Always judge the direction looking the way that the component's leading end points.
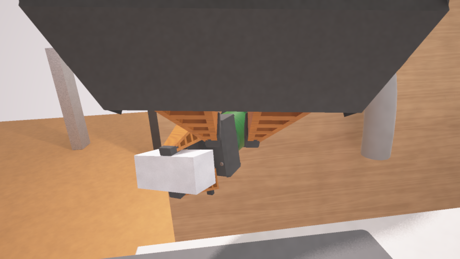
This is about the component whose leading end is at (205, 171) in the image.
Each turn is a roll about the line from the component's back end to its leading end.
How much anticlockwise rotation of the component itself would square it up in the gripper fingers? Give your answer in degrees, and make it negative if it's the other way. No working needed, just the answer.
-11
